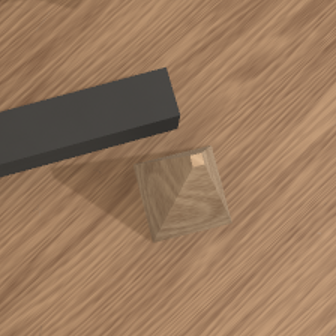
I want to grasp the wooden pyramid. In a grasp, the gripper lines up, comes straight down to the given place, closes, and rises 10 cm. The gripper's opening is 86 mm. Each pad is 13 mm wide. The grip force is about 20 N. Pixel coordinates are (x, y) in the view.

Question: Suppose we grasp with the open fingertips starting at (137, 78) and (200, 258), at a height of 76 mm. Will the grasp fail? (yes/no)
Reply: no
